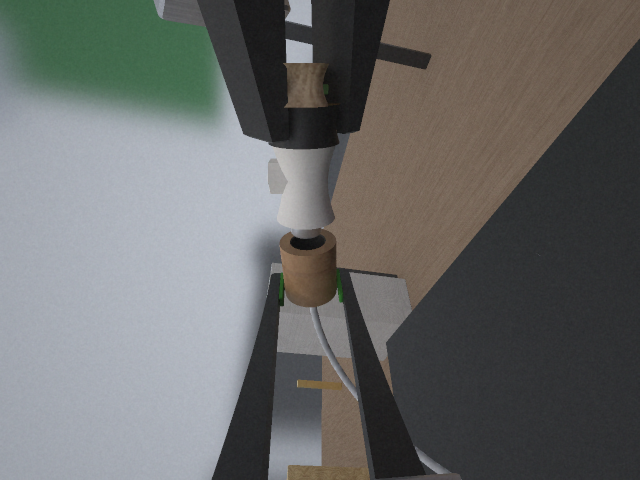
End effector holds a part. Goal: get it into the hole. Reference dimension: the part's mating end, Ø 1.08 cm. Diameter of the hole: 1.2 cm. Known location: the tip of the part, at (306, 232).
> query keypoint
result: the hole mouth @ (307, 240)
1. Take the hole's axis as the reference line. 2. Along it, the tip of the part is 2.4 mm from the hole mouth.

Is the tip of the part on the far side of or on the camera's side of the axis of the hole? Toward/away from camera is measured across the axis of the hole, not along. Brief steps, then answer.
Leading end at (306, 232), hole at (307, 240)
Gap along the axis ≈ 2.4 mm
Pushed straight in, it lands at (306, 237)
Its miss has a component of 3.0 px away from the camera
Scale that way ≈ 1.38 px/mm
Offset = 3.0 / 1.38 = 2.2 mm
Answer: Far side
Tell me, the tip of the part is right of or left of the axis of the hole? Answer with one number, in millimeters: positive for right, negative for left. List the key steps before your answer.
Leading end at (306, 232), hole at (307, 240)
Gap along the axis ≈ 2.4 mm
Pushed straight in, it lands at (306, 237)
Its miss has a component of 0.9 px left
Scale that way ≈ 2.79 px/mm
Offset = 0.9 / 2.79 = 0.3 mm
Answer: -0.3
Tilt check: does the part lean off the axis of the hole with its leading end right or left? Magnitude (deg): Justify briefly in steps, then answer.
Leading end at (306, 232)
50 mm back along its center line: (302, 71)
If it were straight, that would be at (295, 71)
The difference has a component of 7.0 px right
At about 3.62 px/mm, that's 7.0 / 3.62 = 1.9 mm
Its rear end leans asin(1.9 / 50) = 2° that way, so its leading end points left
Answer: Left, 2°
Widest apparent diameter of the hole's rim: 34 px
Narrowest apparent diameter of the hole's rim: 17 px
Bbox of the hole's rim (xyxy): [291, 232, 324, 249]
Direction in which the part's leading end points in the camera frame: [0.00, 0.88, 0.47]
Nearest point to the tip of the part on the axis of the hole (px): (307, 234)
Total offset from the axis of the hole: 2.2 mm
